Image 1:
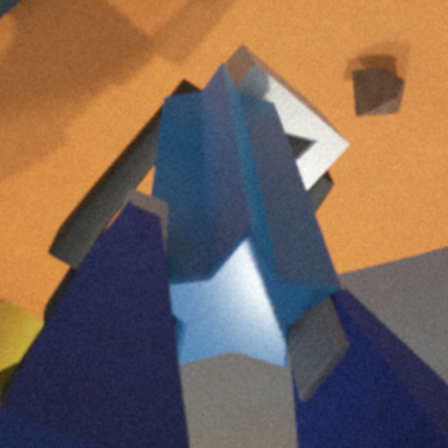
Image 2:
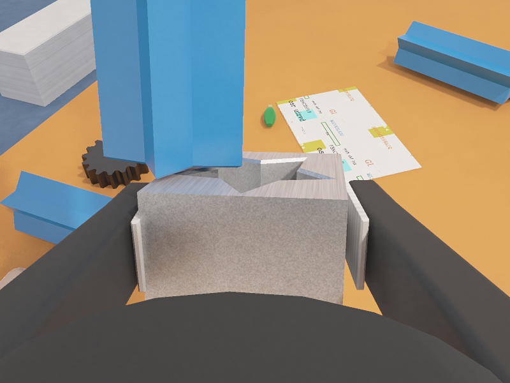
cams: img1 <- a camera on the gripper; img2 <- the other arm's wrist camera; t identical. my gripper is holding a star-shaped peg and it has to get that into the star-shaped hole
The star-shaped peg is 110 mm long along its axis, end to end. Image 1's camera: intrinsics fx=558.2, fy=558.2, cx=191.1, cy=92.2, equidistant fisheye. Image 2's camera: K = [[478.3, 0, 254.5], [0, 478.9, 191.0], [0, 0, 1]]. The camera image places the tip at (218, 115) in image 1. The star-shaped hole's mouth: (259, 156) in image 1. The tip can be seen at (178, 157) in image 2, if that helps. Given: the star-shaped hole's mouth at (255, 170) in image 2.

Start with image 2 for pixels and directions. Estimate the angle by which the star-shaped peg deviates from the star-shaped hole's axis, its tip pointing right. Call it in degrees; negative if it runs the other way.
-2
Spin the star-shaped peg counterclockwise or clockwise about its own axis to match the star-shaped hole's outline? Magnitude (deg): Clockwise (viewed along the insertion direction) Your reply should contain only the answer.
clockwise, 1 deg
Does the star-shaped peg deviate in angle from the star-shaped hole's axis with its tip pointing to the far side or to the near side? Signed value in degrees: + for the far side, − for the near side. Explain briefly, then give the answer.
If it were straight, the star-shaped peg would be seen about 78° from end-on
It's seen about 73° from end-on
Its rear end leans 78 - 73 = 5° to the near side, so its tip points to the far side
Answer: 5
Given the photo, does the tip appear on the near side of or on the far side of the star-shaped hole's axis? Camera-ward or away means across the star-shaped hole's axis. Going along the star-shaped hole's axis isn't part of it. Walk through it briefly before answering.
Image 2: tip at (178, 157), star-shaped hole at (255, 170)
Image 1: tip at (218, 115), star-shaped hole at (259, 156)
Let g be the gap along the axis, d the offset away from image 2's camera, and s the offset to the right in image 2
s ≈ -22.8 mm
In image 2 it looks 4.0 mm out along the axis: 0.97 g + 0.23 d + 0.02 s = 4.0
In image 1 it looks -9.2 mm across the axis (right is positive): 0.74 d + 0.67 s = -9.2
Solving: g = 2.6 mm, d = 8.2 mm
Answer: far side
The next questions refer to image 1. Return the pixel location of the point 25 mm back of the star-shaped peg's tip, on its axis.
(221, 143)
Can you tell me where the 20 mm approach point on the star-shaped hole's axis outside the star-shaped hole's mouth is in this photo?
(266, 175)
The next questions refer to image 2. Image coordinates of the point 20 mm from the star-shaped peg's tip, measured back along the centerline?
(176, 90)
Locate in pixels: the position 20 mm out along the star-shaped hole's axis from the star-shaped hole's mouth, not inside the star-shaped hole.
(254, 100)
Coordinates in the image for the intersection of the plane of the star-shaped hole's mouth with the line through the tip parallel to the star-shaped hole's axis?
(178, 165)
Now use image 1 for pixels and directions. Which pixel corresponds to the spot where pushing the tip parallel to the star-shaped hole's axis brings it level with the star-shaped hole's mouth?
(217, 113)
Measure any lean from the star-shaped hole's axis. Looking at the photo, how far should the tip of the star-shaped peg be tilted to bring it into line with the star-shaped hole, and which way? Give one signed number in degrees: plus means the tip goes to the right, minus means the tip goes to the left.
-3°
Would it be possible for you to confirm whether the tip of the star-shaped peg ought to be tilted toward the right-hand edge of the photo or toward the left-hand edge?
It ought to be tilted toward the left-hand edge.
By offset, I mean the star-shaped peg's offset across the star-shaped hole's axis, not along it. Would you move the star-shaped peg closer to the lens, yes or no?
No
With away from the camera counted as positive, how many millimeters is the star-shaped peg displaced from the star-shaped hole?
-21.8 mm
